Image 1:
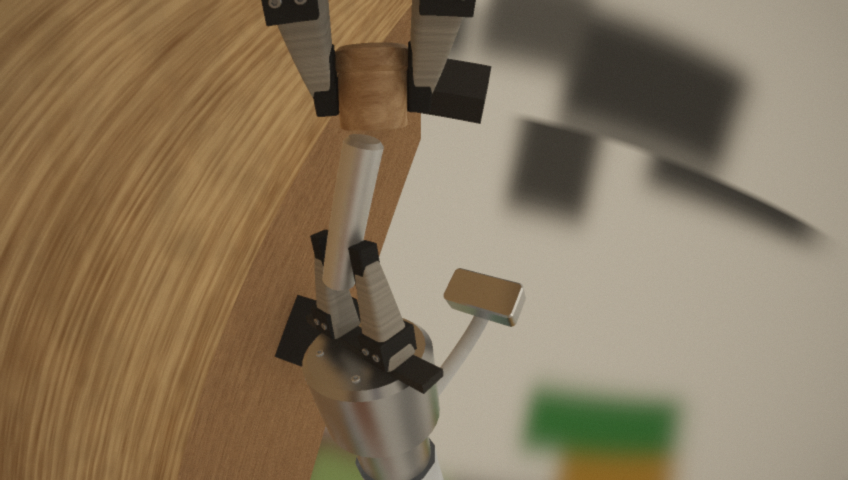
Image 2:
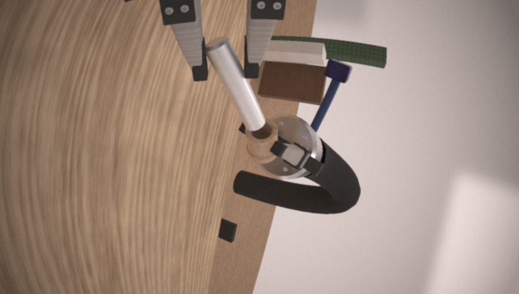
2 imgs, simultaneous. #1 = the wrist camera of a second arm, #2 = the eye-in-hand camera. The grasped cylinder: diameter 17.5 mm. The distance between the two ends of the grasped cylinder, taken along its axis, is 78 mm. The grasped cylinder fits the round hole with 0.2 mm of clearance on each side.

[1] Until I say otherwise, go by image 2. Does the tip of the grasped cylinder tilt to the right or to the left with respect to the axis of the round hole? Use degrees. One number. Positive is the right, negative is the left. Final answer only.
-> 14
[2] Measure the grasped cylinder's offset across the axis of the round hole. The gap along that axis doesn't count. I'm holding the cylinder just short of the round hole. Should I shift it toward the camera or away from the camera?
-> I should shift it toward the camera.
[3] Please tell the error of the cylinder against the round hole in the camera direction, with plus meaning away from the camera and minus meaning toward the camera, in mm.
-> +1.8 mm
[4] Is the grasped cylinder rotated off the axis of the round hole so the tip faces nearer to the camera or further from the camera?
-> Nearer
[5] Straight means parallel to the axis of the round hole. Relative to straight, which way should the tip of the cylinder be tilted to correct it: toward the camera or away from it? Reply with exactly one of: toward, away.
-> away
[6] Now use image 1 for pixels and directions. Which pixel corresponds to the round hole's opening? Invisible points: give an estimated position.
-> (373, 126)
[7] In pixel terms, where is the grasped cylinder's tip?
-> (364, 138)
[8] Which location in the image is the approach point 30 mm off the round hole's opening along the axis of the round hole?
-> (376, 194)
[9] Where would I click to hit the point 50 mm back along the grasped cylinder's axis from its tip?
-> (345, 238)
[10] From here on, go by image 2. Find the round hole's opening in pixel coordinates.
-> (261, 129)
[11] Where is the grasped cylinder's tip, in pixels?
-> (256, 124)
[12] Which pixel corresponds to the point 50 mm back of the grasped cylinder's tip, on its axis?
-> (232, 75)
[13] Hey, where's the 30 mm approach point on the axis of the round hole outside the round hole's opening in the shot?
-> (259, 104)
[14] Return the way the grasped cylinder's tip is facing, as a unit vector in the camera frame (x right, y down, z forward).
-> [0.32, 0.59, 0.74]
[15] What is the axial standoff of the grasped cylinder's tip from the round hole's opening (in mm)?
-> 5.3 mm
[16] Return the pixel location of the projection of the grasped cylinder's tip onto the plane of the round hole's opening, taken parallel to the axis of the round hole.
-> (256, 128)
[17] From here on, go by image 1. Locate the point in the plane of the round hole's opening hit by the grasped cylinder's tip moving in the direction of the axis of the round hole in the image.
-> (364, 126)
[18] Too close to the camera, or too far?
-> Too far.
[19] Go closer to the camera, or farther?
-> Closer.
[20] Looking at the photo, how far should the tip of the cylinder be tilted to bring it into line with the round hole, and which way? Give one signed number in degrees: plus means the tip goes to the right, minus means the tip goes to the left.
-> -14°
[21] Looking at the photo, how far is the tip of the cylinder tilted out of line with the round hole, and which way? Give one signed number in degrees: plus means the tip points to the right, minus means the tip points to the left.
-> 14°
